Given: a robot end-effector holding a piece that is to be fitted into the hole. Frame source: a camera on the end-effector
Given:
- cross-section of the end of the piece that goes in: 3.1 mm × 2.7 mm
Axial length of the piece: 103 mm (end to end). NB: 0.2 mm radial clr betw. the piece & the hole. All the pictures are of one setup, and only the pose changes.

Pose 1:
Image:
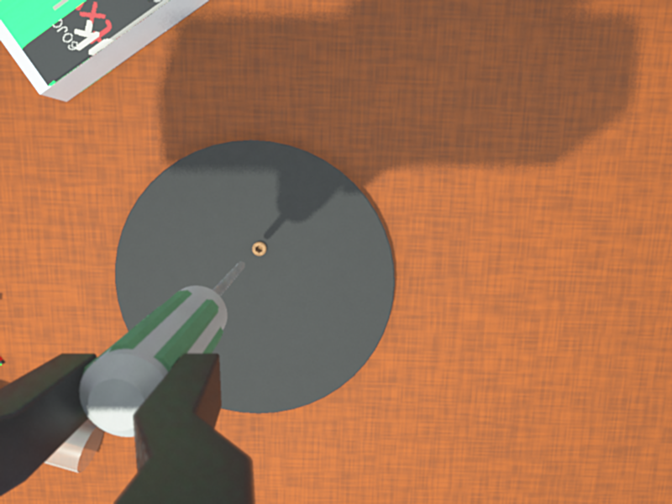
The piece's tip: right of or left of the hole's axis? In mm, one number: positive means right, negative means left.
-2
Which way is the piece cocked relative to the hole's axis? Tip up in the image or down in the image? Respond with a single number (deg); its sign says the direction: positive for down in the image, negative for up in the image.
-2
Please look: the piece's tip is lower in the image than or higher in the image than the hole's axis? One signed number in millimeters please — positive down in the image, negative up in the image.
2
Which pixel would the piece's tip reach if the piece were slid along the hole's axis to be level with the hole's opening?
[253, 253]
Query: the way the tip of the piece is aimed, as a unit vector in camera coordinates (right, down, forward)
[0.00, -0.19, 0.98]
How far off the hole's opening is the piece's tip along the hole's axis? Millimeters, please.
Unclear when looking along the axis: probably 16 to 38 mm. A look from the side would help.

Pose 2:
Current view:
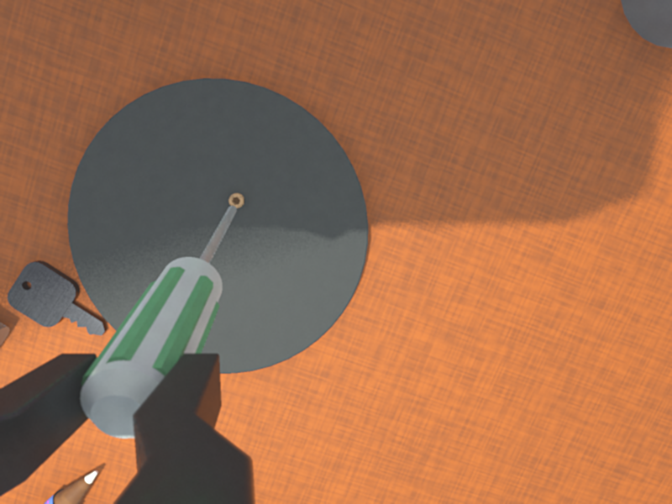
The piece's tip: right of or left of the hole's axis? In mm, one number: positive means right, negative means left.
2
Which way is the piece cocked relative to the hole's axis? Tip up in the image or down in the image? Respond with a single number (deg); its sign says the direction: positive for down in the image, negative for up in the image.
-14
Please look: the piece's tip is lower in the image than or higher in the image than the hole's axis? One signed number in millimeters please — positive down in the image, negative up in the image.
2
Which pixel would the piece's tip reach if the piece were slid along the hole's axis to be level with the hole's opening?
[241, 204]
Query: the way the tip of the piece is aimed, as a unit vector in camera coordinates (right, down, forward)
[-0.02, -0.41, 0.91]
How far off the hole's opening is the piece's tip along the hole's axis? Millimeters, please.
Unclear when looking along the axis: probably 11 to 32 mm. A look from the side would help.
